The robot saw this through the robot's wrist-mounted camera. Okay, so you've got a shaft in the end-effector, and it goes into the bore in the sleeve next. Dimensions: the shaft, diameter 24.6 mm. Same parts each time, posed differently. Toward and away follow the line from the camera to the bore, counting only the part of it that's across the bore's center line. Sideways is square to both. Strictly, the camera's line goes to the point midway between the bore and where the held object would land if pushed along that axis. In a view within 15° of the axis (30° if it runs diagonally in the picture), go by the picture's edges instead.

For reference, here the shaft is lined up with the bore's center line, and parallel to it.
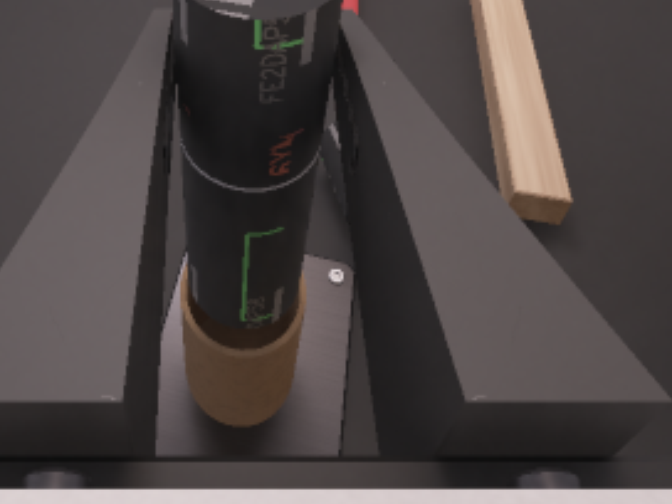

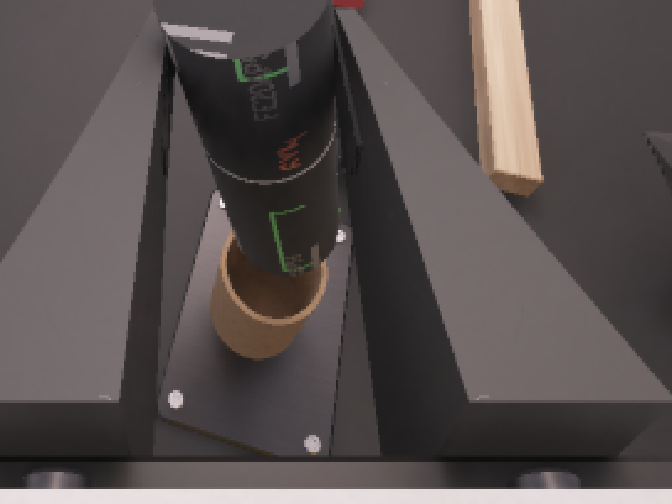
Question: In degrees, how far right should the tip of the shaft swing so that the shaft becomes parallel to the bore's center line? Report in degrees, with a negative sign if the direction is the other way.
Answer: -11.8
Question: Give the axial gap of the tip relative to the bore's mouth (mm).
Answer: 32

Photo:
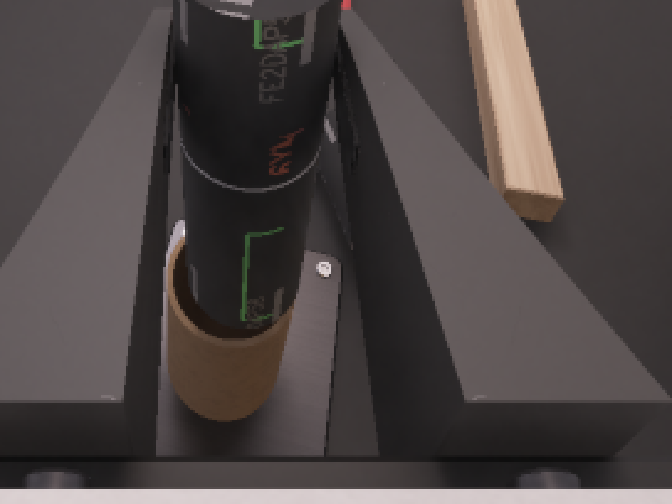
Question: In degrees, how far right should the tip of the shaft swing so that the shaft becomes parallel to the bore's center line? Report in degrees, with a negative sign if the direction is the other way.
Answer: -2.4
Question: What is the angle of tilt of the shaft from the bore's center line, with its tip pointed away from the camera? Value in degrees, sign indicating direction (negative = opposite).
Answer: +0.4
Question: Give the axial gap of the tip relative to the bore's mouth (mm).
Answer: 1

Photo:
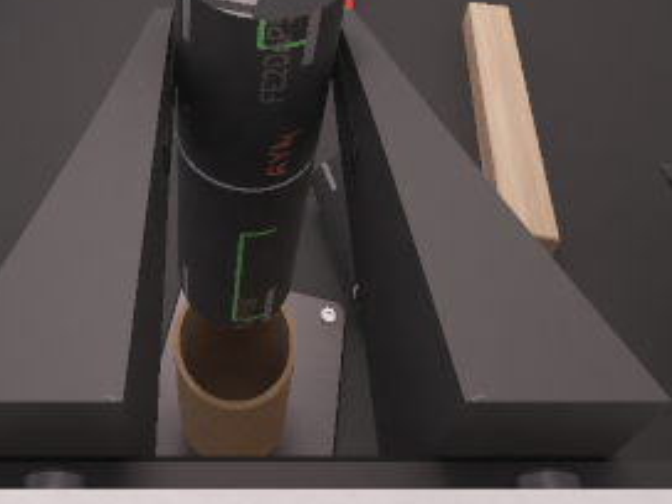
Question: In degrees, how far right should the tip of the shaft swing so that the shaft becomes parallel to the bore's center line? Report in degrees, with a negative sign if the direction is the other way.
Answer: +1.7
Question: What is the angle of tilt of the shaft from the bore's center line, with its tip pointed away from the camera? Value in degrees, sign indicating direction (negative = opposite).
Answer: -0.1
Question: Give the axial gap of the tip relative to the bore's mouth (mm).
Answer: 21

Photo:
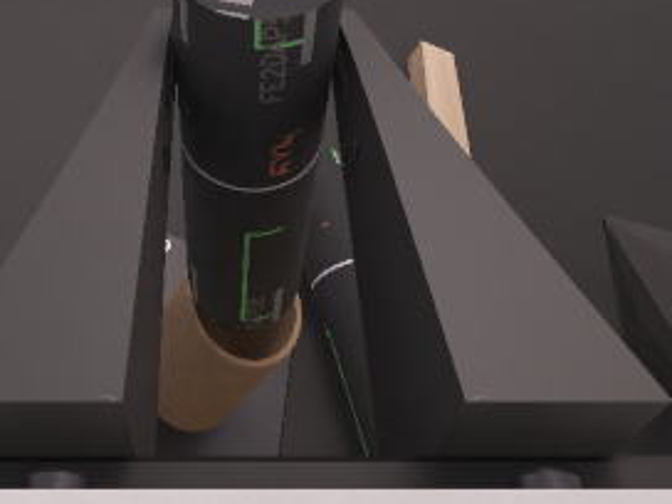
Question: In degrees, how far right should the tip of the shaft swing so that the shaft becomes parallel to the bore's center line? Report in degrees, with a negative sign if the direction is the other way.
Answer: -15.3
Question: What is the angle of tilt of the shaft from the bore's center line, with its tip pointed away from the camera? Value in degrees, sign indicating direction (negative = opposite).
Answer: +12.8
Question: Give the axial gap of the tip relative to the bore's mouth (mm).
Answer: 14

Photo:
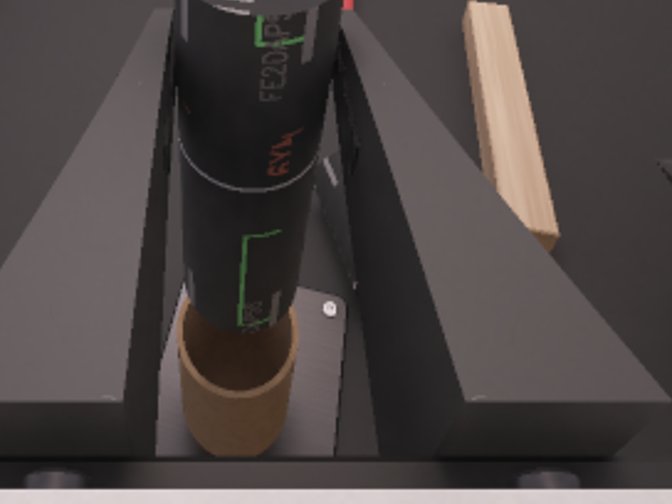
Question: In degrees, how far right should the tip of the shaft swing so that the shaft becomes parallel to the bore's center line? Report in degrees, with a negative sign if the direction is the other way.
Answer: +0.6
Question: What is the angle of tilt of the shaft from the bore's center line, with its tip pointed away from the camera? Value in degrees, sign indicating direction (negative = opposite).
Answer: -0.6
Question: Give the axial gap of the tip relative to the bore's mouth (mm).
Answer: 22

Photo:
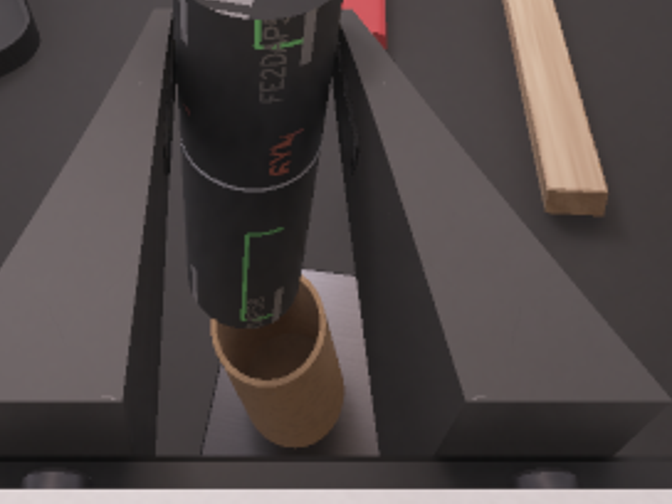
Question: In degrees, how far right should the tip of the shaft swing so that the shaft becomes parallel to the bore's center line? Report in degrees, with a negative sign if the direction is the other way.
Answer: +11.9
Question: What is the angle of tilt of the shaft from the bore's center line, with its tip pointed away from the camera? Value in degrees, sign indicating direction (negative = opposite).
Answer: +5.0
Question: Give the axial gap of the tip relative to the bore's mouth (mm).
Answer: 29

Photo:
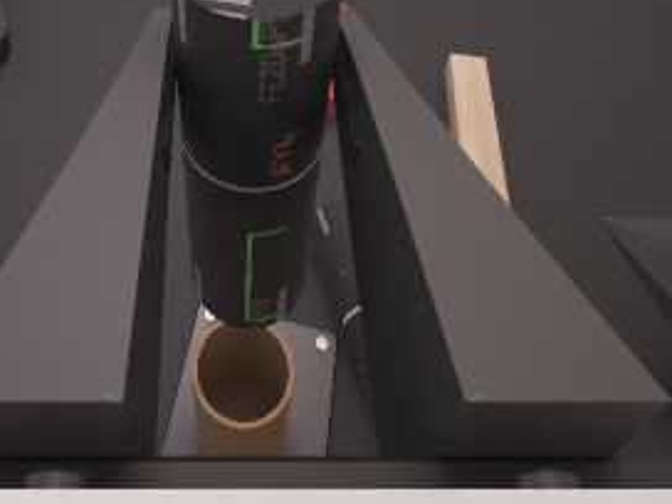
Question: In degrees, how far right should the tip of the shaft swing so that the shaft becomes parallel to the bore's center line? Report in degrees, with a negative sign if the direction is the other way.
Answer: -0.4
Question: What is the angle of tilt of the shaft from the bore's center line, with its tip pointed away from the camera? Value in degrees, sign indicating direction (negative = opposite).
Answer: 0.0
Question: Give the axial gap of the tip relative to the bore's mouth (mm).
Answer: 64
